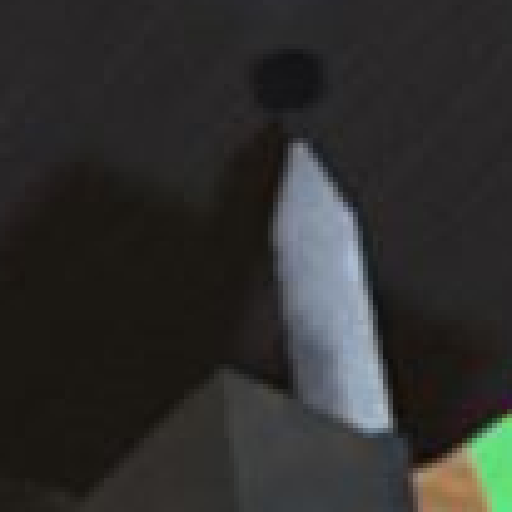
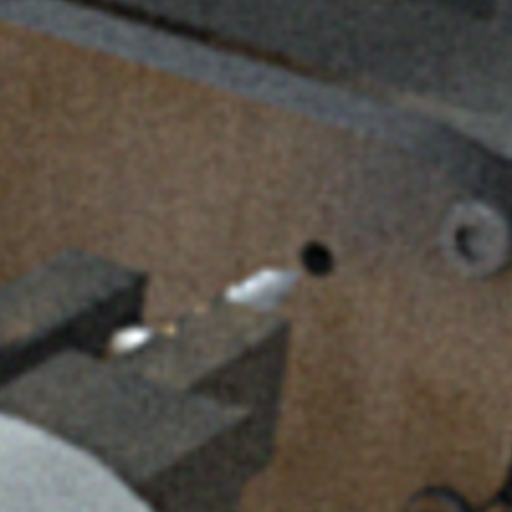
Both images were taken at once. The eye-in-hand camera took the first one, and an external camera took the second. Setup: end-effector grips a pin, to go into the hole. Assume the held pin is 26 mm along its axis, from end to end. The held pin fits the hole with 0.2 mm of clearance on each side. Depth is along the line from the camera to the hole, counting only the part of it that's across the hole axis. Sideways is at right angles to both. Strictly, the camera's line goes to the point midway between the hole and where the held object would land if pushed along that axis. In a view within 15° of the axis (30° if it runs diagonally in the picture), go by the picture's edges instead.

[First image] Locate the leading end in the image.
(298, 145)

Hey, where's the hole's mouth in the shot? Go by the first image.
(288, 81)

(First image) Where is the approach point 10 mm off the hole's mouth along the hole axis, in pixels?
(319, 266)

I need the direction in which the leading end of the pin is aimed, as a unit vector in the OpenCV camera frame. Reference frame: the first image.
[-0.04, -0.68, 0.73]

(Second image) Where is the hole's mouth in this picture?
(317, 259)

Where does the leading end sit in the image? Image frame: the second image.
(296, 272)

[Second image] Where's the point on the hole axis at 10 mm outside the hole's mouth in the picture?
(259, 295)

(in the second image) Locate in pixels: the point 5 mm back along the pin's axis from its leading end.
(267, 290)

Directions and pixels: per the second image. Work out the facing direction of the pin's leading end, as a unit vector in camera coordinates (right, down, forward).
[0.46, -0.32, 0.83]

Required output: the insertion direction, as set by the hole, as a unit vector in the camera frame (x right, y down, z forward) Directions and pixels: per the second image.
[0.46, -0.32, 0.83]

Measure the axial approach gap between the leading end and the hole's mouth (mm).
3.6 mm

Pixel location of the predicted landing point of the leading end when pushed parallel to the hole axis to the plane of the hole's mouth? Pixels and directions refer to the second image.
(317, 260)

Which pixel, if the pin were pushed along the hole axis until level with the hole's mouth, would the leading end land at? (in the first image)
(288, 82)
